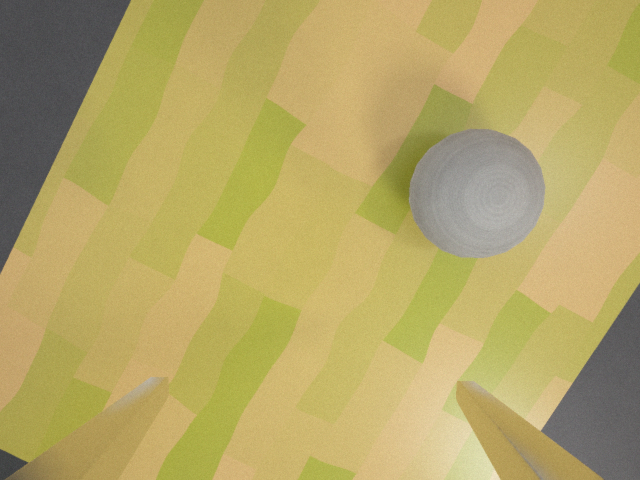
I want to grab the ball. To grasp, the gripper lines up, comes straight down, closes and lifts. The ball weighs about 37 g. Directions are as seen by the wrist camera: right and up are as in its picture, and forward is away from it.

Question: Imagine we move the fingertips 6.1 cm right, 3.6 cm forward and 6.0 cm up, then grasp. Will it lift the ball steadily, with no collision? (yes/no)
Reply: yes

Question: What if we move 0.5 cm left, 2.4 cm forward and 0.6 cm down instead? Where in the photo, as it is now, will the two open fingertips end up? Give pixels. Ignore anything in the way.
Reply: (177, 380) and (422, 383)

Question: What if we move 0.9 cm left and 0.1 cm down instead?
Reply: (139, 387) and (427, 391)

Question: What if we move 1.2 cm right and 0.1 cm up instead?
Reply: (210, 383) and (497, 386)

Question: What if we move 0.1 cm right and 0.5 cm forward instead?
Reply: (177, 380) and (454, 384)

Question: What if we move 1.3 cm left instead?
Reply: (124, 385) and (412, 389)

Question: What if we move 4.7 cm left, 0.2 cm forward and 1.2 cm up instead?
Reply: (16, 342) and (299, 346)

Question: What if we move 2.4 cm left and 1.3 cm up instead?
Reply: (89, 343) and (377, 347)
